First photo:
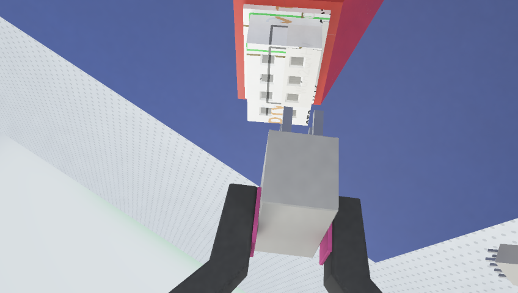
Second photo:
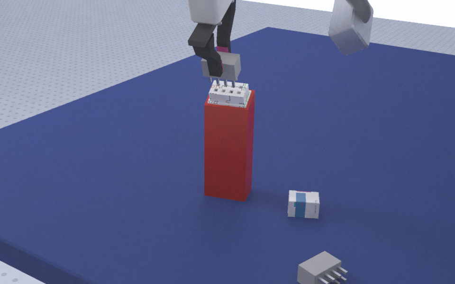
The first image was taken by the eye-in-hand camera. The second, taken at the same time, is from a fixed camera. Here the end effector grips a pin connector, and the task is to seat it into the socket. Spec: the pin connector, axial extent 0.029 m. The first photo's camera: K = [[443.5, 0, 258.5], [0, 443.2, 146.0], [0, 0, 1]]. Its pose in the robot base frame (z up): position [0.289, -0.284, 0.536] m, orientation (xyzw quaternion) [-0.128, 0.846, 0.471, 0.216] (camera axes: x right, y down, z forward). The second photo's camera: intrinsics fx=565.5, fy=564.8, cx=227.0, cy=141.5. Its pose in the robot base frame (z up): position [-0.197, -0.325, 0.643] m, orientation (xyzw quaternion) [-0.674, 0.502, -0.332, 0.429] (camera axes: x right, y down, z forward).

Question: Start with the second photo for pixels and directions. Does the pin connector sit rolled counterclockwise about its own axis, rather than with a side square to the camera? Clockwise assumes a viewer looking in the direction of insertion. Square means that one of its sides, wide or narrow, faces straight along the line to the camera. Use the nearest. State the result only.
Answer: No

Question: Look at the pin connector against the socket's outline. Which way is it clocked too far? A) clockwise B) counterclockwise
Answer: A

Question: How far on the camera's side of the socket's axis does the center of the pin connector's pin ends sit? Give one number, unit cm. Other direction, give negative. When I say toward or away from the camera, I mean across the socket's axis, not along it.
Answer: 0.5

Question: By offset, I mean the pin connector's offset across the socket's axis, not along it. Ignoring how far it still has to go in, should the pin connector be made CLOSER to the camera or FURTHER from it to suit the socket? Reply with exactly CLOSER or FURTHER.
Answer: FURTHER

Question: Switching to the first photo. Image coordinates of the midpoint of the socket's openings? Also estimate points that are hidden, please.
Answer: [280, 89]

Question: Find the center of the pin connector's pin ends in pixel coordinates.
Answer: [296, 136]

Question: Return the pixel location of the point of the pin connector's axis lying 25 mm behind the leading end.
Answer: [291, 217]

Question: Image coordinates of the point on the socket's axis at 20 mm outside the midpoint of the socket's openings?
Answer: [275, 145]

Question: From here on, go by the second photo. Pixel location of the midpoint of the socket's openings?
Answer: [228, 88]

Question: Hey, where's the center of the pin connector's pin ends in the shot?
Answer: [223, 80]

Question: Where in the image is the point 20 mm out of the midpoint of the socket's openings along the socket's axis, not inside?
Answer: [226, 73]

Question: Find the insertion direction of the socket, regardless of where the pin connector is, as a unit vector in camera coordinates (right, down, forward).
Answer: [0.10, 0.67, 0.73]

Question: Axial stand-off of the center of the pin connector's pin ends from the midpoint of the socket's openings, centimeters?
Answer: 1.5 cm

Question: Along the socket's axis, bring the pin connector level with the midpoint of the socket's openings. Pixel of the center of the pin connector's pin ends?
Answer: [224, 92]

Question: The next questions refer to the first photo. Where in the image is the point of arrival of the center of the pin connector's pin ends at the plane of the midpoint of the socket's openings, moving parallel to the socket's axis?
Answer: [298, 95]
